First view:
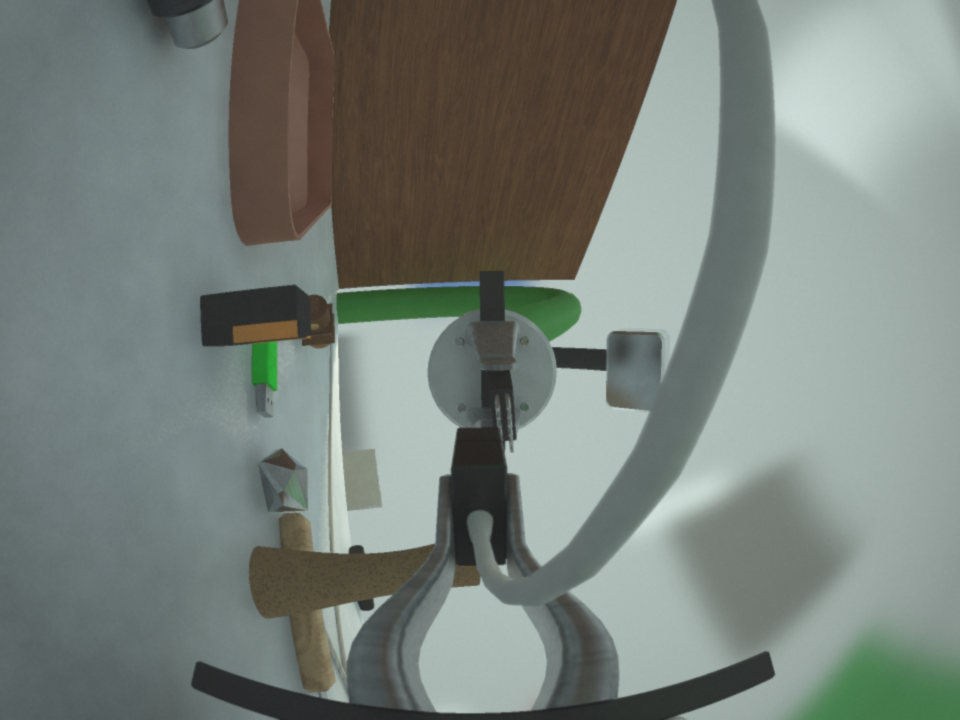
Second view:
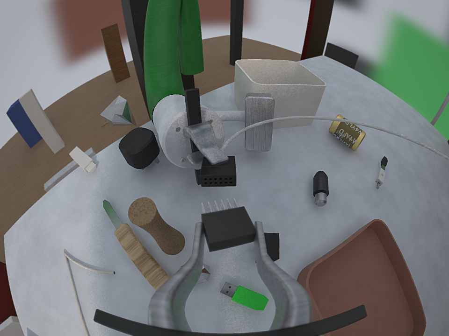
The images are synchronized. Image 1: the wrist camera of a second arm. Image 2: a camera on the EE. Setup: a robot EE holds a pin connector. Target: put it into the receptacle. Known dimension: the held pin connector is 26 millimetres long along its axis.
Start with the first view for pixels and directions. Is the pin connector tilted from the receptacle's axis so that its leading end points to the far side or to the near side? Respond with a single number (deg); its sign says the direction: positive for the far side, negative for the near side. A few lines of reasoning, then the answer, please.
Leading end at x=505, y=431
20 mm back along its center line: x=501, y=400
If it were straight, that would be at x=501, y=414
The difference has a component of 14.6 px to the near side
At about 2.55 px/mm, that's 14.6 / 2.55 = 5.7 mm
Its back end leans asin(5.7 / 20) = 17° that way, so its leading end points to the far side
Final answer: 17
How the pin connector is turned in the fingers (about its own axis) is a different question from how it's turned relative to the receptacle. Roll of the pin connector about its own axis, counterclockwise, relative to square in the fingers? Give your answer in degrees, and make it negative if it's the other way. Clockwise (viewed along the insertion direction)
-5
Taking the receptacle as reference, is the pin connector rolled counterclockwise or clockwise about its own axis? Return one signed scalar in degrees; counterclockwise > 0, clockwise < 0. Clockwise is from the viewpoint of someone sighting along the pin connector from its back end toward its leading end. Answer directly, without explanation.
-5
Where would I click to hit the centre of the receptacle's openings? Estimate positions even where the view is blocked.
x=479, y=471
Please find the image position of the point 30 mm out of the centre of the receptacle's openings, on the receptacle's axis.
x=478, y=433
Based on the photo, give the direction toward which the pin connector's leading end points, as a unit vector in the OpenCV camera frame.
[0.01, 0.42, -0.91]
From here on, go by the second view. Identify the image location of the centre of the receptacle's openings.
x=218, y=181
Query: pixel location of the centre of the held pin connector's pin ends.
x=218, y=203
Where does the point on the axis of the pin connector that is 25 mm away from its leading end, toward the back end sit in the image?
x=232, y=241
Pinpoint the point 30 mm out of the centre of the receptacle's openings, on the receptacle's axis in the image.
x=216, y=215
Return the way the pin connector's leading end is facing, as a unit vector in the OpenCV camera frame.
[-0.29, -0.56, 0.78]
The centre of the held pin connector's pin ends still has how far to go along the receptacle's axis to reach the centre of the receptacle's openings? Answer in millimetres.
28.4 mm
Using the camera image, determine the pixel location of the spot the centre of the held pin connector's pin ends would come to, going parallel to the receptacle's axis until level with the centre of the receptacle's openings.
x=219, y=171
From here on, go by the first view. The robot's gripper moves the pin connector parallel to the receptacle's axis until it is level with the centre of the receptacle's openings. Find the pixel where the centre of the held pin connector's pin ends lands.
x=513, y=467
